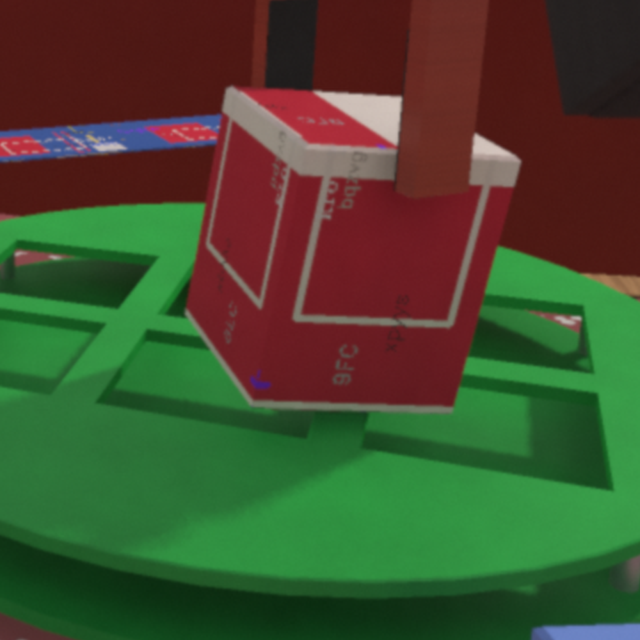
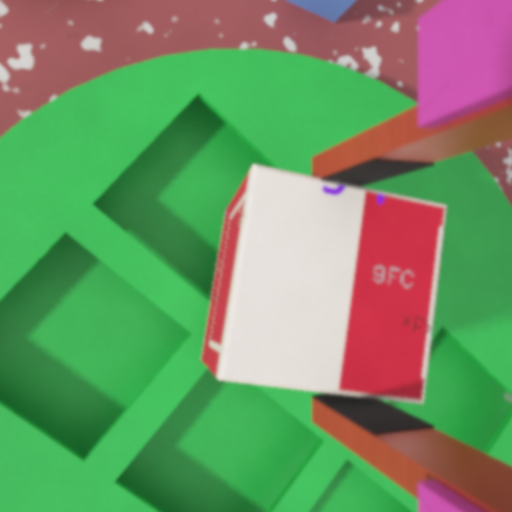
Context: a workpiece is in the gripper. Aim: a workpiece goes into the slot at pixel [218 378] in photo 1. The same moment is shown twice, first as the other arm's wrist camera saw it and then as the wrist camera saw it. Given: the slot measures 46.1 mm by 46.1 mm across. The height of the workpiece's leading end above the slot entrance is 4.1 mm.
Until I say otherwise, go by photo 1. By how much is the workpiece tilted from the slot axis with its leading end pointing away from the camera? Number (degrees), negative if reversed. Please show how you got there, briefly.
If it were straight, the workpiece would be seen about 66° from end-on
It's seen about 66° from end-on
Its rear end leans 66 - 66 = 0°
=> 0

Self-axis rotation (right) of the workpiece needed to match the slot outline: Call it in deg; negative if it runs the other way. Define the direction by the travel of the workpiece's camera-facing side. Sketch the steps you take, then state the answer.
Across its leading end, its midline runs from (218, 360) to (397, 366)
Matched to the slot, that would run from (215, 338) to (408, 390)
So it's rolled about 31° right
=> -31

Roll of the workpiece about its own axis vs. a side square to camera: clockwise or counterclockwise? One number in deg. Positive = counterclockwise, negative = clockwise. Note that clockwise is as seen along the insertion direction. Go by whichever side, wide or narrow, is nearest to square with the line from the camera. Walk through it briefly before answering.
Across its leading end, its midline runs from (218, 360) to (397, 366)
Square to the camera, that would run from (214, 340) to (408, 388)
So it's rolled about 28° counterclockwise
=> 28

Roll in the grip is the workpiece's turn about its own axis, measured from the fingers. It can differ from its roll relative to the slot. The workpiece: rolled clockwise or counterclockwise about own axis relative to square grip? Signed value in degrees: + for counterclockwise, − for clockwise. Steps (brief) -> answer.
Across its leading end, its midline runs from (218, 360) to (397, 366)
Square in the fingers, that would run from (225, 368) to (389, 359)
So it's rolled about 10° clockwise
=> -10

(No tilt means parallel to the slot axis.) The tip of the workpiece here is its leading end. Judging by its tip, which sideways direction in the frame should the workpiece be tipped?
Right

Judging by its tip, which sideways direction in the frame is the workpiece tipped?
Left

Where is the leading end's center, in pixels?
(309, 363)

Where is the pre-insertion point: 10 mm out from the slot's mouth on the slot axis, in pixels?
(220, 339)

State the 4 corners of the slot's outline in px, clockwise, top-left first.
(146, 328), (333, 355), (306, 439), (94, 403)

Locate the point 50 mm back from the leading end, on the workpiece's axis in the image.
(354, 160)

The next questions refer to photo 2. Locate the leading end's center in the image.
(285, 295)

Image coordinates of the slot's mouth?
(337, 316)

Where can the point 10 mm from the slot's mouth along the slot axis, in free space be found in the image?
(349, 319)

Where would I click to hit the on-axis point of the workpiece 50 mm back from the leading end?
(329, 288)

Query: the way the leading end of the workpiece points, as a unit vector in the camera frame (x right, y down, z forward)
[-0.27, 0.09, 0.96]

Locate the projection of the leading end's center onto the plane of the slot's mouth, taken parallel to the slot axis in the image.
(282, 295)

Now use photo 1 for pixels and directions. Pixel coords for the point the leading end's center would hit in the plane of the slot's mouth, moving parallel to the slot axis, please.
(307, 379)

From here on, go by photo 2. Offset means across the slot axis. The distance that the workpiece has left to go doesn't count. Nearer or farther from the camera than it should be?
nearer

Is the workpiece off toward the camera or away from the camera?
toward the camera

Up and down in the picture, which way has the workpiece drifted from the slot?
Up

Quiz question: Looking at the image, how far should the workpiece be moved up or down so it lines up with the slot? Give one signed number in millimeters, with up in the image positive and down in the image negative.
-3.4 mm
